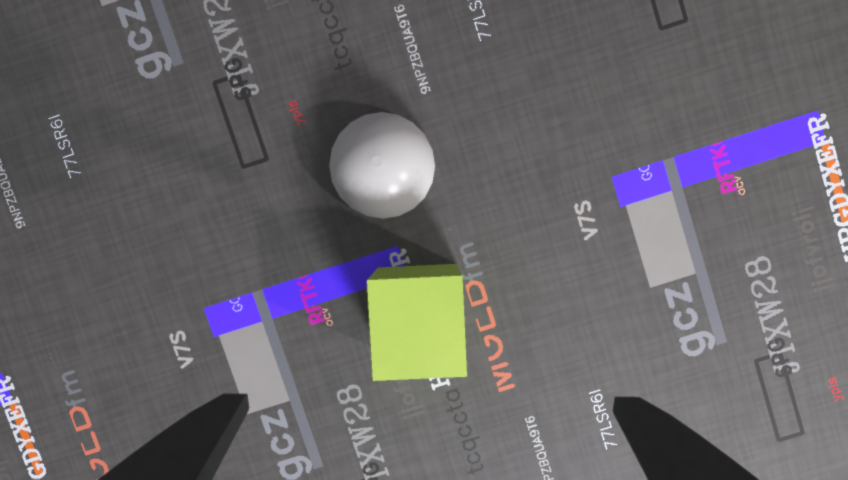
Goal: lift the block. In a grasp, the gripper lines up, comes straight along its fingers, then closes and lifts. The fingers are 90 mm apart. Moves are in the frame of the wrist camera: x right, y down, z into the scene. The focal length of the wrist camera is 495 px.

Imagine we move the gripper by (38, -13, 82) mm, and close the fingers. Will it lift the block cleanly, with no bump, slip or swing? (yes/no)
no

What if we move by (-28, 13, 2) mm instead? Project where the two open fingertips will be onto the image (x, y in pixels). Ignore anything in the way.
(138, 448) and (498, 451)

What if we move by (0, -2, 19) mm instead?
(272, 373) and (587, 375)

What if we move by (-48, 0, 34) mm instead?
(134, 365) and (418, 367)

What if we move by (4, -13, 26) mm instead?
(291, 328) and (591, 330)

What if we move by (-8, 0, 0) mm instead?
(214, 400) and (579, 403)

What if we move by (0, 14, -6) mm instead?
(239, 467) and (623, 470)

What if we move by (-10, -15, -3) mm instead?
(202, 343) and (576, 345)
